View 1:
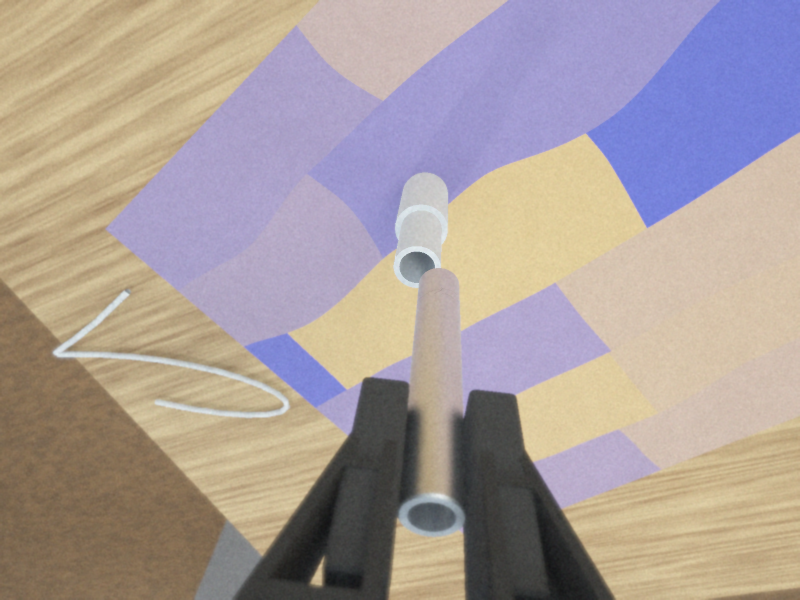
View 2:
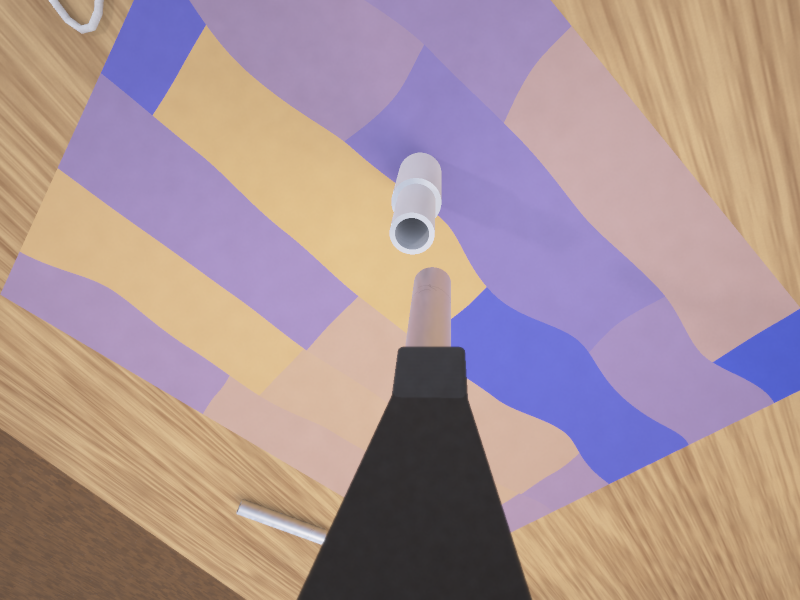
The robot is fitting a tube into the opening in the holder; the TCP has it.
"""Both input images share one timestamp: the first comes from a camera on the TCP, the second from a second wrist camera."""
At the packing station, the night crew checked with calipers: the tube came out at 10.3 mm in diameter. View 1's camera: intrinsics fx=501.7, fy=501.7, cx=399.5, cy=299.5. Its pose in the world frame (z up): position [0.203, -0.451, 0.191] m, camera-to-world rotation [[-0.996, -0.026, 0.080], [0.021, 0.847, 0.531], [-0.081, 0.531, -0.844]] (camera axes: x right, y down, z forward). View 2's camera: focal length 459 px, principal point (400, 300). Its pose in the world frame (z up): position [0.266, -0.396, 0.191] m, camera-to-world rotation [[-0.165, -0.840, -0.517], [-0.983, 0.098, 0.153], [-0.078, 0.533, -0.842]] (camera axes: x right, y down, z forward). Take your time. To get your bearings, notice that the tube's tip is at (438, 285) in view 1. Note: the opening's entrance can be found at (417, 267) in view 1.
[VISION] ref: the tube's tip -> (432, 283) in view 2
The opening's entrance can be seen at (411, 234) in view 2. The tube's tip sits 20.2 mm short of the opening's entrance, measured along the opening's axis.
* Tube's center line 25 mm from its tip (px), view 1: (436, 346)
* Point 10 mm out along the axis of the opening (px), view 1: (415, 284)
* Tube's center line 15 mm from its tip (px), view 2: (430, 313)
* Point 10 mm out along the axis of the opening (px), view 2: (410, 248)
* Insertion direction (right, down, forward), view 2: [0.08, -0.53, 0.84]
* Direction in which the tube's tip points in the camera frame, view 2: [0.09, -0.53, 0.84]
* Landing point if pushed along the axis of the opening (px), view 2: (433, 251)
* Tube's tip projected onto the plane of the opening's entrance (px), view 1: (440, 250)

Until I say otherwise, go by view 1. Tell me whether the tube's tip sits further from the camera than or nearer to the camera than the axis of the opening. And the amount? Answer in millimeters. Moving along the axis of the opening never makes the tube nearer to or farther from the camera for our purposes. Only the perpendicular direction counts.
6.2 mm nearer

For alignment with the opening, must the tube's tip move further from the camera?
Yes

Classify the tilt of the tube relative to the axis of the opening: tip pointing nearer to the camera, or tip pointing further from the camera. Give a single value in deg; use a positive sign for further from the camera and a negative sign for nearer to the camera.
-0.9
